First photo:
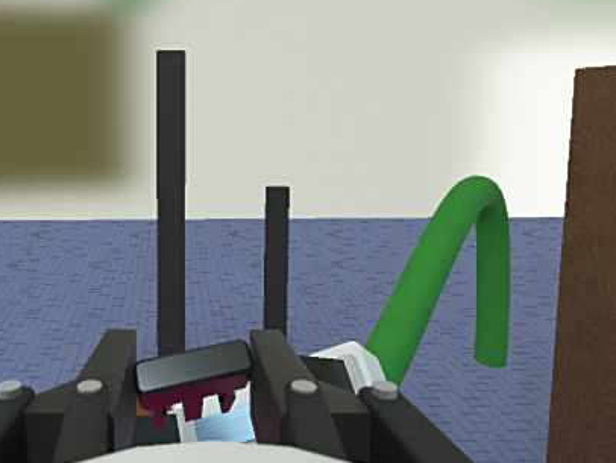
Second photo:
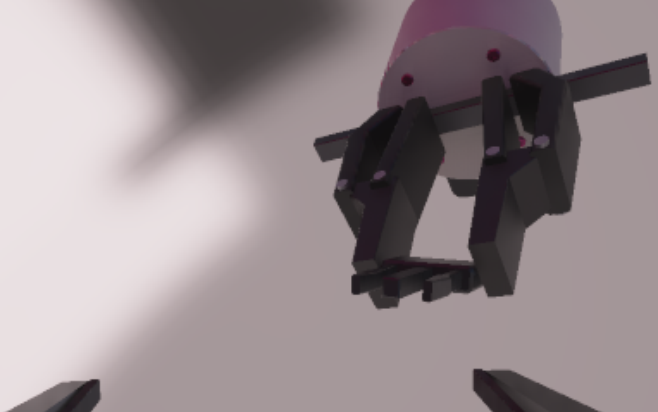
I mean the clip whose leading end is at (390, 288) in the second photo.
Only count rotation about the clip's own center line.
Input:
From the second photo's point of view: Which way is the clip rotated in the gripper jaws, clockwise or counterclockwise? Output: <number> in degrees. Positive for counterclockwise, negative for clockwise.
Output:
-11.9

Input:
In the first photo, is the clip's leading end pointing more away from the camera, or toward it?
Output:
away
